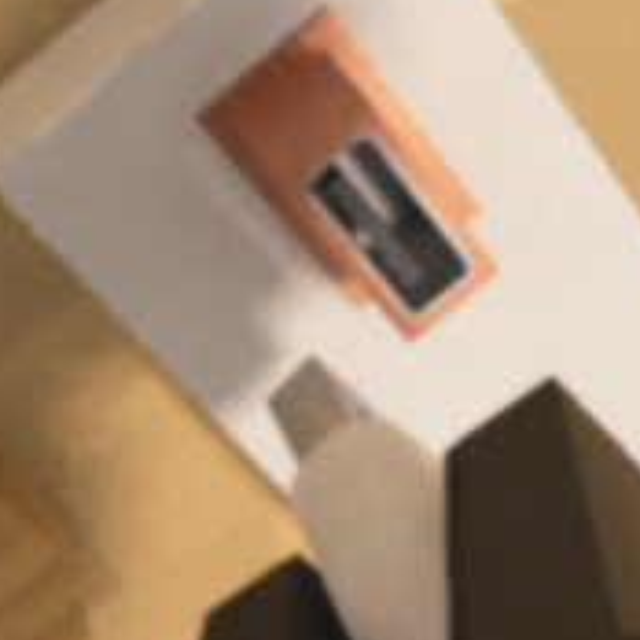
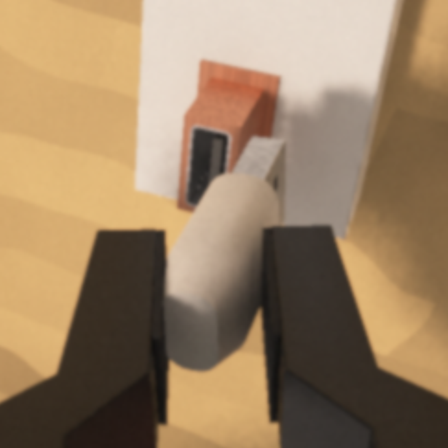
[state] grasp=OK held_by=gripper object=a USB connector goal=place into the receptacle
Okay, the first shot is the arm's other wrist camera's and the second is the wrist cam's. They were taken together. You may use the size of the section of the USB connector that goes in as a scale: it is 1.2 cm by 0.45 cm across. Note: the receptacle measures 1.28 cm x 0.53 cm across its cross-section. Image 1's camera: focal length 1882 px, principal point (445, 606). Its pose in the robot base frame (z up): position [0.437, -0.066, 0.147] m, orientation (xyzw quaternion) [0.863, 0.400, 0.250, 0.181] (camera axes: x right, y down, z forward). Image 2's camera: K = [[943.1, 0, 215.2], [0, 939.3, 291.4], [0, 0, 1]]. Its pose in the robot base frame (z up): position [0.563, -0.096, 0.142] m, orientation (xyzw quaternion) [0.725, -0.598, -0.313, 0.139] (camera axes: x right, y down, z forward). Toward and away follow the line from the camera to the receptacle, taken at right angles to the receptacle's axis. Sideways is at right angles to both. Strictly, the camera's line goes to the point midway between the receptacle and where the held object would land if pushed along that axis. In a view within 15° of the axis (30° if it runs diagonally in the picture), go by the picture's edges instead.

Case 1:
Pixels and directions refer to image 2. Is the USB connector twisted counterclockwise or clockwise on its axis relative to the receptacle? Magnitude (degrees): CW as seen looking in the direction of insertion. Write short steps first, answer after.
Across its tip, its midline runs from (252, 176) to (285, 180)
Matched to the receptacle, that would run from (252, 174) to (285, 182)
So it's rolled about 8° counterclockwise
Answer: Counterclockwise, 8°
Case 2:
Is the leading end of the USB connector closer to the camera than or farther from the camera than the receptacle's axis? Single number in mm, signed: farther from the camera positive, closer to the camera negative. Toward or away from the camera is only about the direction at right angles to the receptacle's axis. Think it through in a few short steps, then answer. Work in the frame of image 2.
Image 2: tip at (269, 178), receptacle at (207, 169)
Image 1: tip at (349, 427), receptacle at (391, 228)
Let g be the gap along the axis, d the offset away from image 2's camera, and s the offset to the right in image 2
s ≈ 7.9 mm
In image 2 it looks -3.3 mm out along the axis: 0.56 g + 0.83 d - 0.04 s = -3.3
In image 1 it looks 8.6 mm out along the axis: 0.43 g - 0.86 d - 0.28 s = 8.6
Solving: g = 7.6 mm, d = -8.8 mm
Answer: -8.8
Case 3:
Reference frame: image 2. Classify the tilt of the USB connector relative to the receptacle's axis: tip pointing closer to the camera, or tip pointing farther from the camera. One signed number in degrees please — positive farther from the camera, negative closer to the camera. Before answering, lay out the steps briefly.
Tip at (269, 178)
30 mm back along its center line: (200, 313)
If it were straight, that would be at (200, 314)
The difference has a component of 0.3 px closer to the camera
At about 7.01 px/mm, that's 0.3 / 7.01 = 0.0 mm
Its back end leans asin(0.0 / 30) = 0° that way
Answer: 0
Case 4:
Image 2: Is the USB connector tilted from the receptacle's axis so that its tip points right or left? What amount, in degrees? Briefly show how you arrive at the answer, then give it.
Tip at (269, 178)
30 mm back along its center line: (200, 313)
If it were straight, that would be at (200, 314)
The difference has a component of 0.3 px left
At about 9.37 px/mm, that's 0.3 / 9.37 = 0.0 mm
Its back end leans asin(0.0 / 30) = 0° that way
Answer: 0°
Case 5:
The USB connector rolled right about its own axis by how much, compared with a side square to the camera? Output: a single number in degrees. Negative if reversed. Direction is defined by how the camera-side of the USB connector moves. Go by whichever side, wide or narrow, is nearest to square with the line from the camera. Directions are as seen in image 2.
-24
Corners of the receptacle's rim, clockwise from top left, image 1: (304, 184), (366, 133), (473, 269), (414, 317)
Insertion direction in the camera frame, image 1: [-0.29, -0.51, 0.81]
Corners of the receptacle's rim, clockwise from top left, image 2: (193, 126), (229, 134), (220, 211), (186, 202)
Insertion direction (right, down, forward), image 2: [0.29, -0.58, 0.77]
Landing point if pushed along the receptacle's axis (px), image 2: (282, 151)
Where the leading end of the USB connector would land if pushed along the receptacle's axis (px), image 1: (322, 379)
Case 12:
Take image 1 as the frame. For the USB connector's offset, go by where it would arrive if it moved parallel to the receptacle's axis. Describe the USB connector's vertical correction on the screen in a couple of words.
Move it up
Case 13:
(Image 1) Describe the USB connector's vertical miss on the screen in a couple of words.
Too far down
